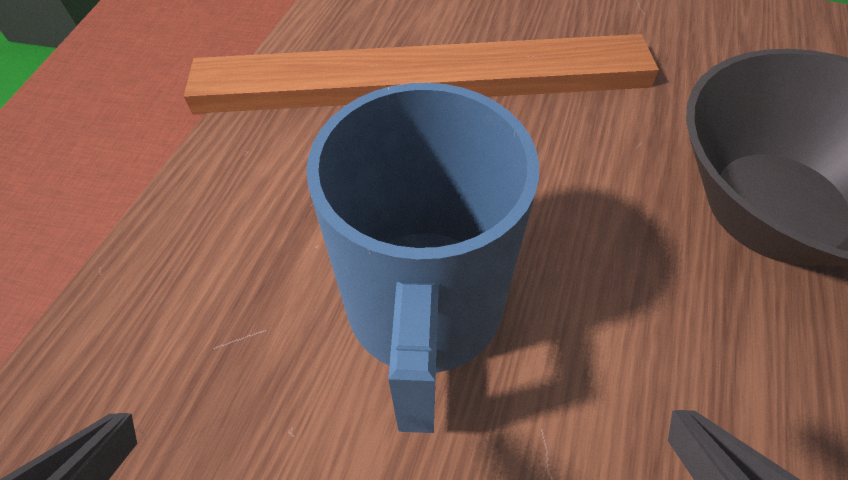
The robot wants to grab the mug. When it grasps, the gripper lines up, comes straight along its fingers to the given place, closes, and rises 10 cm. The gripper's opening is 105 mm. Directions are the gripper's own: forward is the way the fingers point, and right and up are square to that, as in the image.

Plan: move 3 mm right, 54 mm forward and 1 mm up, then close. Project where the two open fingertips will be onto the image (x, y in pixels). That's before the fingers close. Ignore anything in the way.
(239, 311) and (597, 309)

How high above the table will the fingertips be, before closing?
65 mm

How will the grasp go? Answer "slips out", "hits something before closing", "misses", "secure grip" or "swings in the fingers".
secure grip
